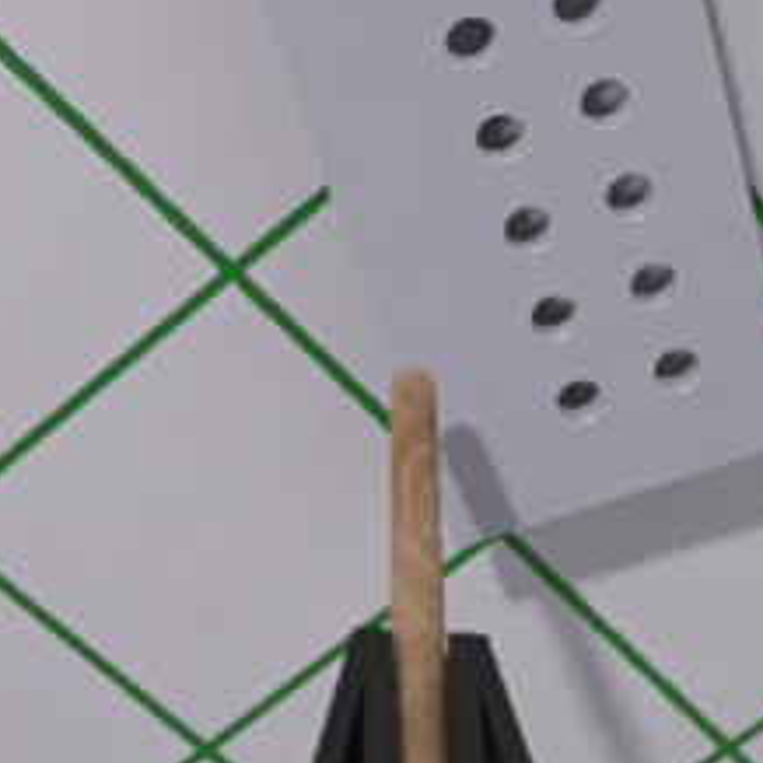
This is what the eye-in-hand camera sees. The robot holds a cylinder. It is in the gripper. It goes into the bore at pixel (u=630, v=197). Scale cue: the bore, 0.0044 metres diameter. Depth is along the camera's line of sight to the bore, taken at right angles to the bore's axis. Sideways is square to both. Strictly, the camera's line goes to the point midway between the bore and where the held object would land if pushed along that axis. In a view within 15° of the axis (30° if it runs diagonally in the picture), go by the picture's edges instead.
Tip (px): [413, 388]
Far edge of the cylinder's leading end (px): [421, 406]
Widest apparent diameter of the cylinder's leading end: 45 px
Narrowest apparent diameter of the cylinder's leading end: 40 px
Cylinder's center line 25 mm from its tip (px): [415, 539]
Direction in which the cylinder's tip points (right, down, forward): [0.05, -0.43, 0.90]
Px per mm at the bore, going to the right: 10.9
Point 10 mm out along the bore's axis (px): [656, 244]
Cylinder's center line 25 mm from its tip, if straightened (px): [455, 547]
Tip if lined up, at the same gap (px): [657, 246]
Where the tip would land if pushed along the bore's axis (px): [399, 333]
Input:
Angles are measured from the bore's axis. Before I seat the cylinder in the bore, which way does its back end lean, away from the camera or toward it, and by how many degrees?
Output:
Toward the camera, by 4 degrees.
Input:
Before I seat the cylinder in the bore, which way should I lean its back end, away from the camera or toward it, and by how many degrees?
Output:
Away from the camera, by 4 degrees.
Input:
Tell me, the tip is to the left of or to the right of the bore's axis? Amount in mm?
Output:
25 mm left
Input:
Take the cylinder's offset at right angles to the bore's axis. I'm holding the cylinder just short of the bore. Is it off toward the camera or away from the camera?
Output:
It's off away from the camera.
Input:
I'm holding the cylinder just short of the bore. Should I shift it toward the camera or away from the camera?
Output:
I should shift it toward the camera.
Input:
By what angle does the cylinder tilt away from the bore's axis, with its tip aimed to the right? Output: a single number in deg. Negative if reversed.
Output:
6
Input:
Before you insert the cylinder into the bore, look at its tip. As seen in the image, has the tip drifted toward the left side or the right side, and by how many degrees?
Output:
The right side, 6 degrees
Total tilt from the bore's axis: 7°
